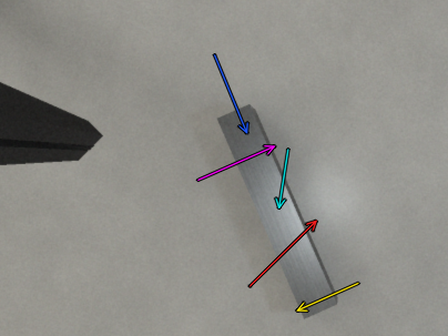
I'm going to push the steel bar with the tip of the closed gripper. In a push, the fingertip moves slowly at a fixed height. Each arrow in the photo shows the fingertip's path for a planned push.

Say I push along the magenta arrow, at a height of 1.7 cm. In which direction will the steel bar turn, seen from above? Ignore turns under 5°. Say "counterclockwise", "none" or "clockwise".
clockwise
